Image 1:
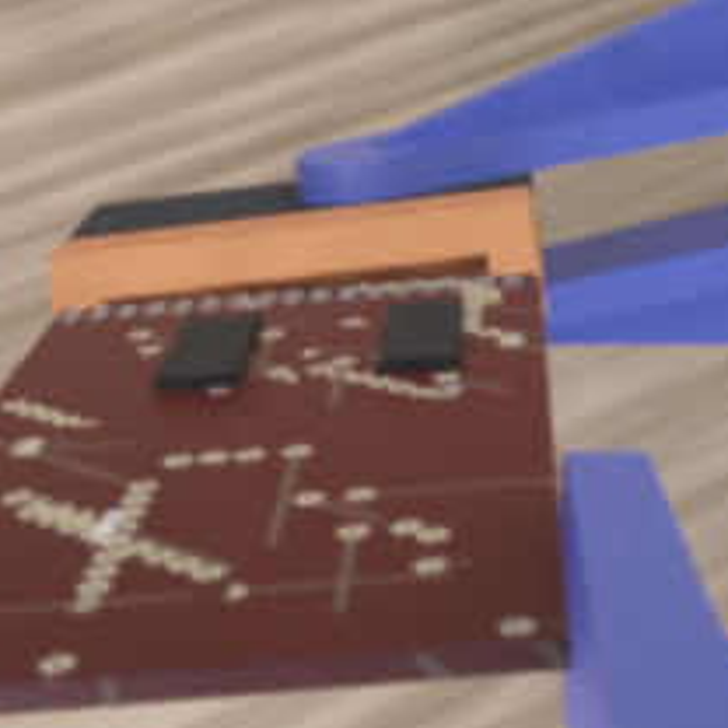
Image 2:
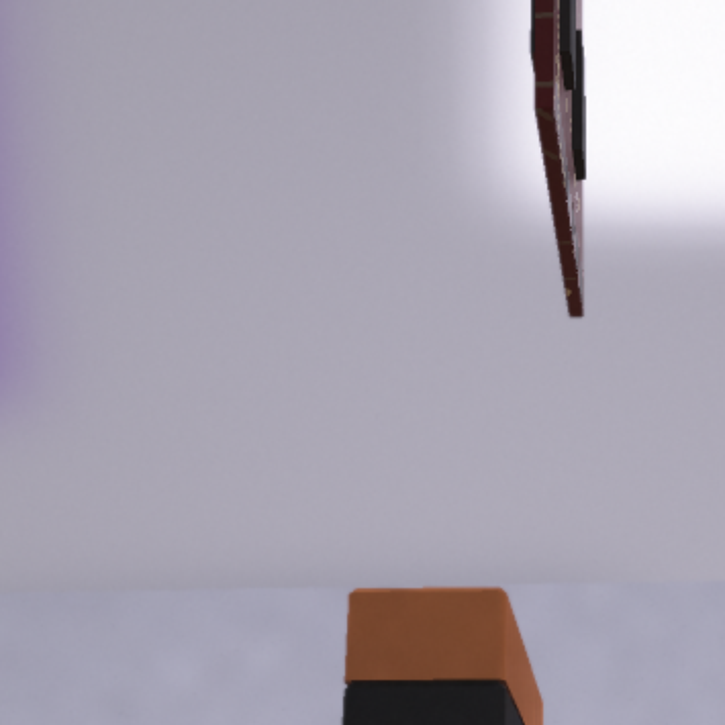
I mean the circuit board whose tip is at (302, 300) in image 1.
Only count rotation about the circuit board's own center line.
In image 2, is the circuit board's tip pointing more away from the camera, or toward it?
Toward

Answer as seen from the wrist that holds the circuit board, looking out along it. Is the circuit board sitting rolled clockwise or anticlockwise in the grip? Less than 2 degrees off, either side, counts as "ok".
Anticlockwise

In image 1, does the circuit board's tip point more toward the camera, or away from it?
Away

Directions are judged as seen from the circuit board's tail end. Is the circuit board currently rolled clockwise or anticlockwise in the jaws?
Anticlockwise

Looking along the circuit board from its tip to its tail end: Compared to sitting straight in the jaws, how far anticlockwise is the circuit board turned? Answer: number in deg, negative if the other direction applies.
-5

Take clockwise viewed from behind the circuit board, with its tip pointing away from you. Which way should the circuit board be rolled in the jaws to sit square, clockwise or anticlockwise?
Clockwise
